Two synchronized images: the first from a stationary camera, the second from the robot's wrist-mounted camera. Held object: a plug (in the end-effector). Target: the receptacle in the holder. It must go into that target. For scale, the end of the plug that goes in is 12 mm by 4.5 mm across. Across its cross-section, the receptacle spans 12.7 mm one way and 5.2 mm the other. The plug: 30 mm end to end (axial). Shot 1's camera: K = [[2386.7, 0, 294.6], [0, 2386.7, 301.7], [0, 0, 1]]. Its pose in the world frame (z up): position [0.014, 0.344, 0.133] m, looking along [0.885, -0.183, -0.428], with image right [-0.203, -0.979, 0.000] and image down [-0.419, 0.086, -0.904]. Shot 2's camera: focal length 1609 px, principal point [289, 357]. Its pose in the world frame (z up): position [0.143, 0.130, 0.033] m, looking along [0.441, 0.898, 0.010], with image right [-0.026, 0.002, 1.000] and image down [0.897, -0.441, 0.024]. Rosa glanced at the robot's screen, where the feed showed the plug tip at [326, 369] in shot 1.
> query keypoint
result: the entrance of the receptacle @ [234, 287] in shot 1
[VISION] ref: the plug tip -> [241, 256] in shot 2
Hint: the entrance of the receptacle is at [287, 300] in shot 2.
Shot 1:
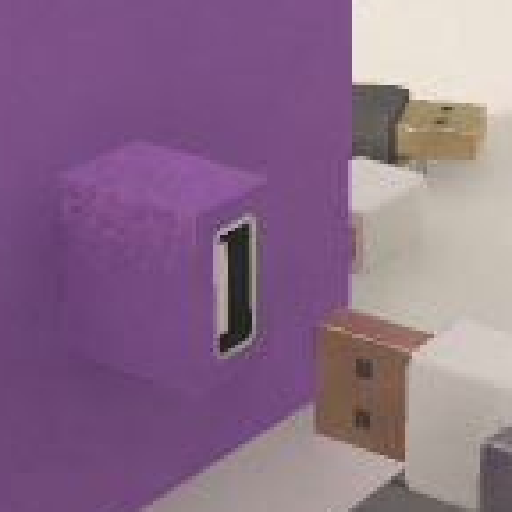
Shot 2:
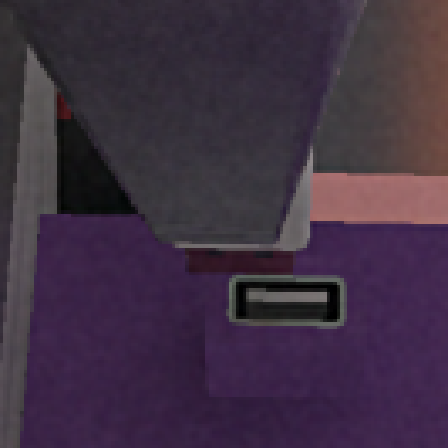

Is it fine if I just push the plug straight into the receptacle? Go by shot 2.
Not yet. Move the plug 5.4 mm right. Then slide it straight in.
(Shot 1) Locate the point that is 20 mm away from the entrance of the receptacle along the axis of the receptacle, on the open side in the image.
[403, 342]
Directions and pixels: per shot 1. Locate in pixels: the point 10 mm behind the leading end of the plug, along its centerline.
[414, 397]
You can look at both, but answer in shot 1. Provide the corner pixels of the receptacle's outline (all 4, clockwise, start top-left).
[217, 236], [250, 219], [251, 336], [219, 355]
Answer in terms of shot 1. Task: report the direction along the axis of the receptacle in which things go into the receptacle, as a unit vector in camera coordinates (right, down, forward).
[-0.80, -0.26, 0.54]
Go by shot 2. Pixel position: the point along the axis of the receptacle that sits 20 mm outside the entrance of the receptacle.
[290, 224]
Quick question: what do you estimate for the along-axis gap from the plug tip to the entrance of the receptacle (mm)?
11.3 mm
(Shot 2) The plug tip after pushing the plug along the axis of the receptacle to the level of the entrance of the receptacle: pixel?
[242, 297]
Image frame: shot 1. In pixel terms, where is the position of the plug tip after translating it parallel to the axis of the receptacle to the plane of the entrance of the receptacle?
[234, 338]
